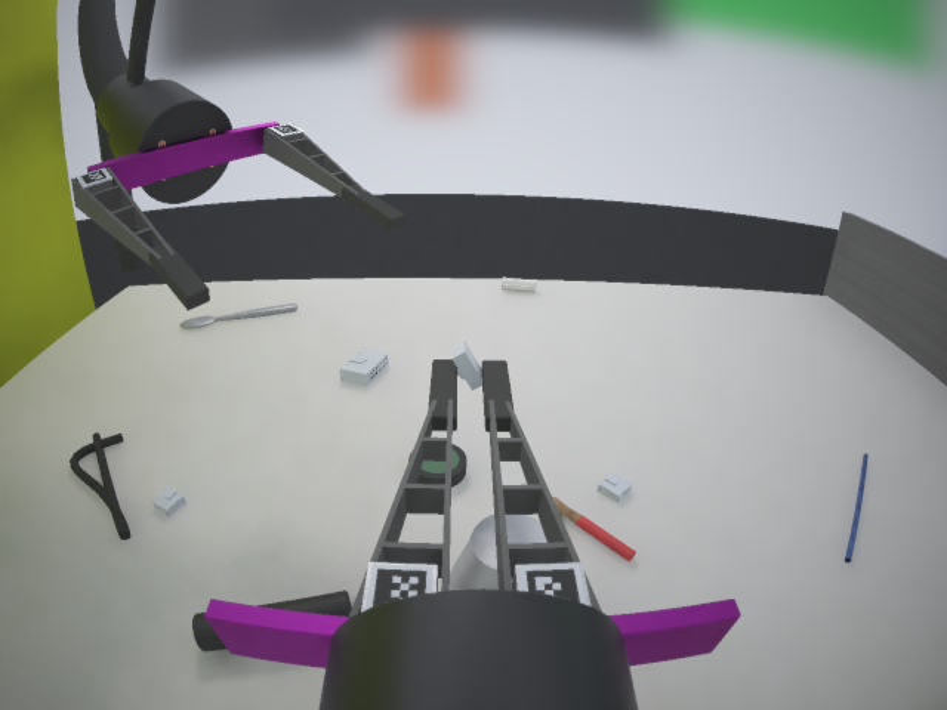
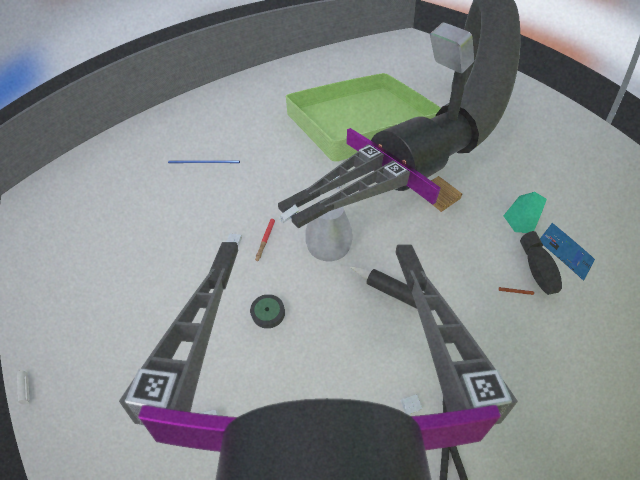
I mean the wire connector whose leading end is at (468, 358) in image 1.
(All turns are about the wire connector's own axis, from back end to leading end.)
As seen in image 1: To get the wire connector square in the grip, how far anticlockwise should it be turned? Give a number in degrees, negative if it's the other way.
-31
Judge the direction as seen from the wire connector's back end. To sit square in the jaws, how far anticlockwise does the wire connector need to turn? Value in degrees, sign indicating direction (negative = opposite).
-31
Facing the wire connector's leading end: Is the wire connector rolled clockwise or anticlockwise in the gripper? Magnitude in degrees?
Clockwise, 31°
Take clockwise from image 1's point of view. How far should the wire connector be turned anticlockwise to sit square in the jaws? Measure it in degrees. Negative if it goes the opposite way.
-31
